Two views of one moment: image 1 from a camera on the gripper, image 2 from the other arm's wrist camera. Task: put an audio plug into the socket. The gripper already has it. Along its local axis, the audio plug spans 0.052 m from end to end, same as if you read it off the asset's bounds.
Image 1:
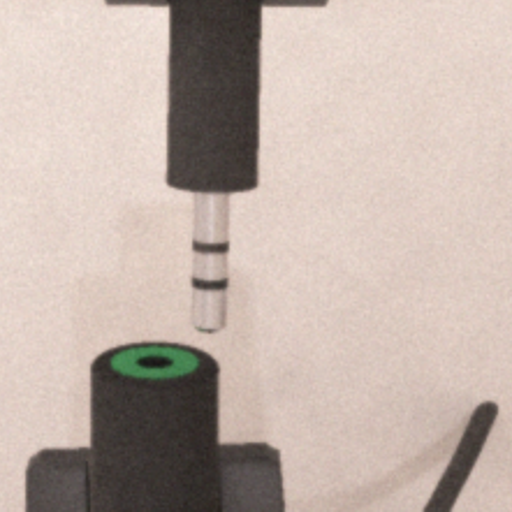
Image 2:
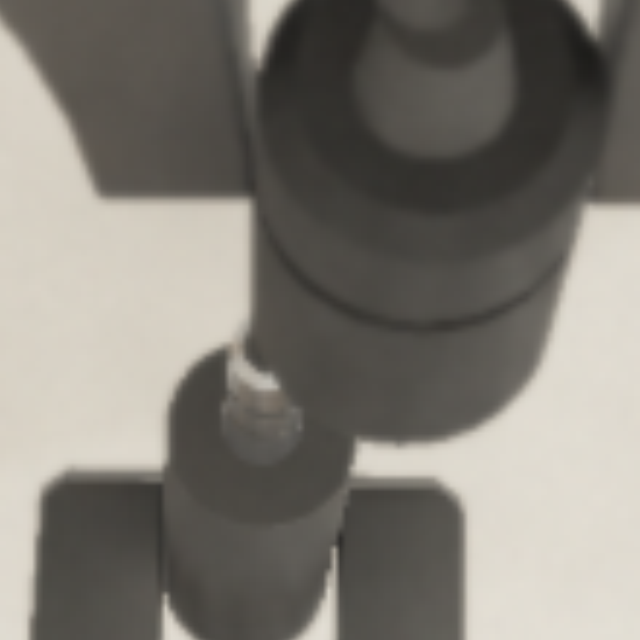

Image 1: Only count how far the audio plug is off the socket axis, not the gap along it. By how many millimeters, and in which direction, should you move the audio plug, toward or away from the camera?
1.0 mm away from the camera
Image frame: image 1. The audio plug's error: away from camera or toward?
Toward the camera.
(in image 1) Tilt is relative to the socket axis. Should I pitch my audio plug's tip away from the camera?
Yes.
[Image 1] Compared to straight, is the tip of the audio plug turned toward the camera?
Yes
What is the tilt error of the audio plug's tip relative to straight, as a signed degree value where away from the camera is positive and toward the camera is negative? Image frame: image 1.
-2°
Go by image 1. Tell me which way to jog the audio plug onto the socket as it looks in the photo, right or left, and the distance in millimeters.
Left, 5.2 millimeters
